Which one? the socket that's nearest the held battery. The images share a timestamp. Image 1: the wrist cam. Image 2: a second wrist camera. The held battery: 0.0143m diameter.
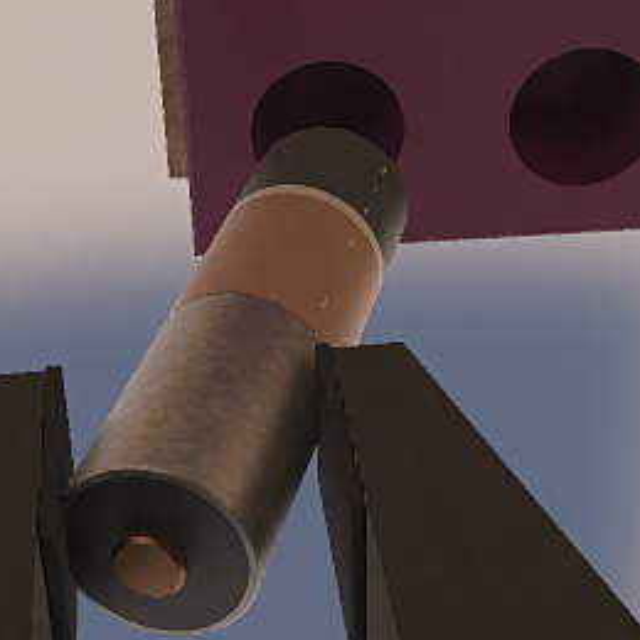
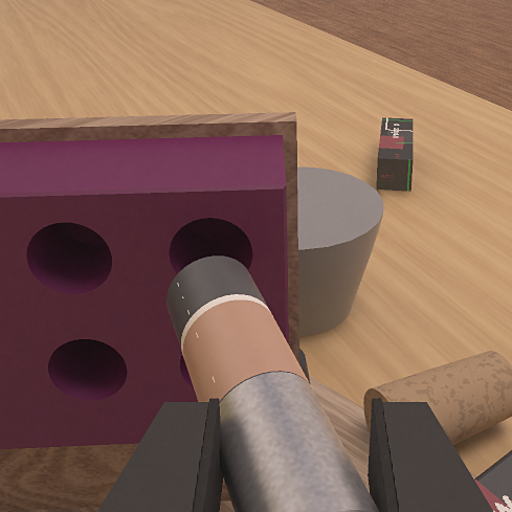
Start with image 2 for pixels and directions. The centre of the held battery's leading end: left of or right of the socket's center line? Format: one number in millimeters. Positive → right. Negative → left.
1
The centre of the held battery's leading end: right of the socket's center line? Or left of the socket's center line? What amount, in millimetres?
1 mm right
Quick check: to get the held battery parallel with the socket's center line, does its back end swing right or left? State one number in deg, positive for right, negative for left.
-18
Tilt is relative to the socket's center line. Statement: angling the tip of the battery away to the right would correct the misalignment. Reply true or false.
true
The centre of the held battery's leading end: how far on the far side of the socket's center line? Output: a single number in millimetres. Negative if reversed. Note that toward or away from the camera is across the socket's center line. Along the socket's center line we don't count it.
0
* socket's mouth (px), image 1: (328, 132)
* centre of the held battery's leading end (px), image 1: (331, 196)
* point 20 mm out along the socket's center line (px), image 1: (345, 236)
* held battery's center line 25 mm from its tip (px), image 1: (257, 347)
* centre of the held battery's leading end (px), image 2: (209, 292)
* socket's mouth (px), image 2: (211, 254)
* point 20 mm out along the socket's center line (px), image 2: (202, 324)
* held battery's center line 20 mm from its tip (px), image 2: (244, 373)
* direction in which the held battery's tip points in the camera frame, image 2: [-0.35, -0.37, 0.86]
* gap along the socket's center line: 12 mm
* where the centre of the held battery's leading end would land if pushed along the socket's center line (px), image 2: (214, 252)
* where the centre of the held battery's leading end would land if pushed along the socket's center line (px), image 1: (321, 136)
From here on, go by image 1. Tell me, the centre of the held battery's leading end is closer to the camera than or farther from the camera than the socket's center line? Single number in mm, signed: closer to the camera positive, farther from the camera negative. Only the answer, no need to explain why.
0
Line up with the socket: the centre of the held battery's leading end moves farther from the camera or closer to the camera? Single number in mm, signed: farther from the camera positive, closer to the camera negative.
0
